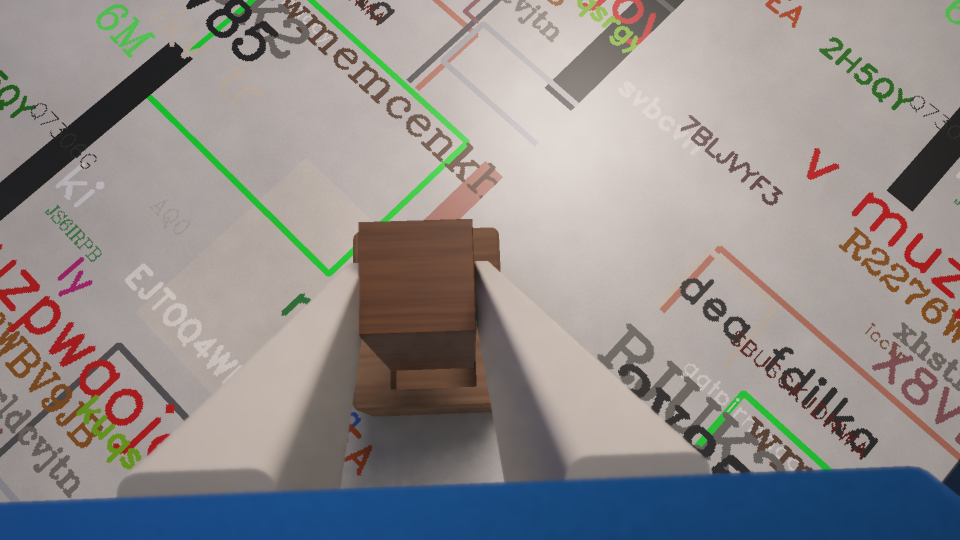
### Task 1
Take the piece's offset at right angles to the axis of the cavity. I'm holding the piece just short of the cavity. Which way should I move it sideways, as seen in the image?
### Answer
Left.

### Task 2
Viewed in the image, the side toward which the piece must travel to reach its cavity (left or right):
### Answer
Left

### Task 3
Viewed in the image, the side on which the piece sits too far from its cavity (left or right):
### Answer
Right
